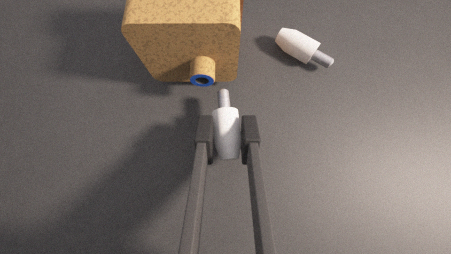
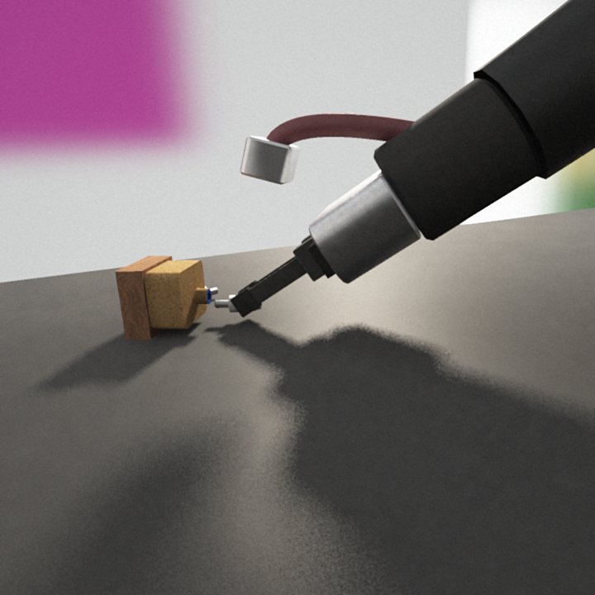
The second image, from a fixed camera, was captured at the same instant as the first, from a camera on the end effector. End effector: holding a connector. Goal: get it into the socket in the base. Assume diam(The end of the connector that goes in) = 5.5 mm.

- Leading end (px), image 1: [222, 90]
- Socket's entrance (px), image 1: [202, 80]
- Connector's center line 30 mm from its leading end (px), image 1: [229, 153]
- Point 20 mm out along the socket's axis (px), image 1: [200, 125]
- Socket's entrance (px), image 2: [209, 296]
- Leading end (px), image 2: [214, 304]
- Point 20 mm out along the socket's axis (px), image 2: [237, 296]
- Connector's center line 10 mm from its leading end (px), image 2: [229, 303]
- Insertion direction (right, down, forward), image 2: [-0.98, -0.01, 0.17]
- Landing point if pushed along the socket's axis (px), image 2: [214, 304]
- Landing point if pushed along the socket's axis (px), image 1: [222, 89]

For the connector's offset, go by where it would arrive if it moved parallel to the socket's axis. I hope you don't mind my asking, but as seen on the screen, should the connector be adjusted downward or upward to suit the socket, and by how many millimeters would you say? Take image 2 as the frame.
Upward, 5.5 mm

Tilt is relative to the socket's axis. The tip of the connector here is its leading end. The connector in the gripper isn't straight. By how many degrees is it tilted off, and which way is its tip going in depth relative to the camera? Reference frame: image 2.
6°, tip toward the camera

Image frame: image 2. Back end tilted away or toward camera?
away

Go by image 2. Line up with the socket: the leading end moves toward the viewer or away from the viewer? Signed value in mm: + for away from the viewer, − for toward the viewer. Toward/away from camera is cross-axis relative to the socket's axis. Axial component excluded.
-10.8
